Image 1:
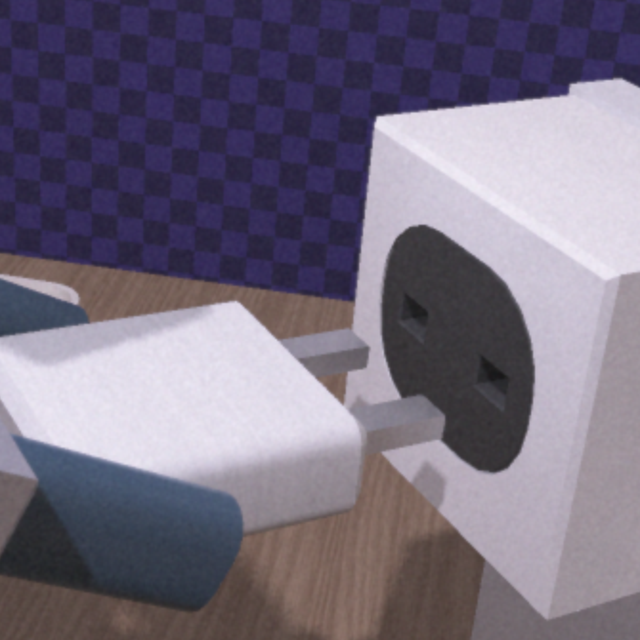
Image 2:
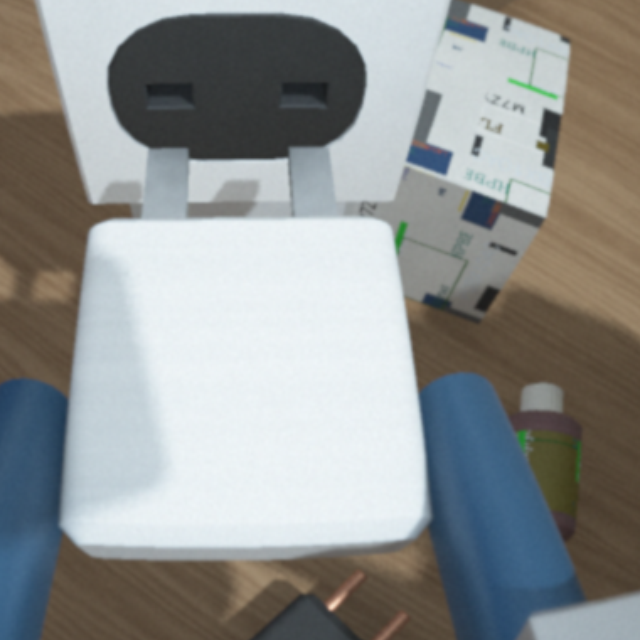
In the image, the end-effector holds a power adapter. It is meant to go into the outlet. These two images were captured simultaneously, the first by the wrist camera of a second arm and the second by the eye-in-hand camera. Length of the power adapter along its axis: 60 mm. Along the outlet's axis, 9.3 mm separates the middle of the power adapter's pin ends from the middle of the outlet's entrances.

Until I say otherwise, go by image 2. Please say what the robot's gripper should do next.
Shift the power adapter 4 mm toward the viewer. Then slide it straight in.
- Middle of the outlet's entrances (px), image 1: [450, 348]
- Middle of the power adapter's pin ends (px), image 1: [396, 380]
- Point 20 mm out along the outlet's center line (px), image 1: [337, 370]
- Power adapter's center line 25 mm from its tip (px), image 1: [249, 408]
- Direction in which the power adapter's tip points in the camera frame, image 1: [0.89, -0.16, 0.43]
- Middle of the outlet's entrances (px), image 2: [237, 95]
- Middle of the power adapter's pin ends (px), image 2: [238, 153]
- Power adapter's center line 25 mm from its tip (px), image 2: [241, 290]
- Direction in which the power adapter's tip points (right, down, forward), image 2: [-0.01, -0.83, 0.56]
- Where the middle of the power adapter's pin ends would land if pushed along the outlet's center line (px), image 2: [237, 112]
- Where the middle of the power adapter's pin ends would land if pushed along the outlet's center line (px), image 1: [447, 370]
